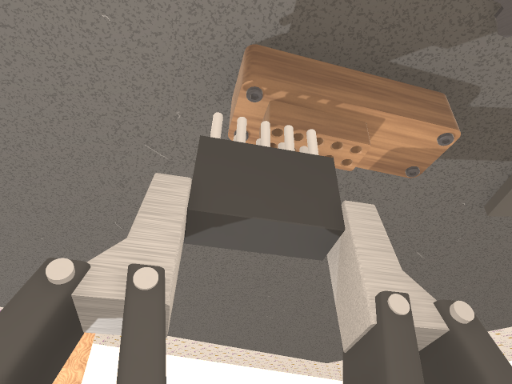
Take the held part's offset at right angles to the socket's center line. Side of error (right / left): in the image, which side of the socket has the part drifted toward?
Left
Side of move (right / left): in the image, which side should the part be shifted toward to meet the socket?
Right
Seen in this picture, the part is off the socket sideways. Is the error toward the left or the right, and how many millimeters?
Toward the left, 18 mm
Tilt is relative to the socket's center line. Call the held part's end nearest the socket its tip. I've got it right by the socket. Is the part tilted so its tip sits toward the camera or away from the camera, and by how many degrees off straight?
Tip away from the camera, 4°
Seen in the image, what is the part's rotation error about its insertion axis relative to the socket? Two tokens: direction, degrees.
anticlockwise 3
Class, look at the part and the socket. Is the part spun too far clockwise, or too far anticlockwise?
anticlockwise
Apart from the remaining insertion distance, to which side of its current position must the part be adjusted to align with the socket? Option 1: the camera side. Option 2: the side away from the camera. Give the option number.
2
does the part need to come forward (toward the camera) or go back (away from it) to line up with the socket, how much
back, 17 mm
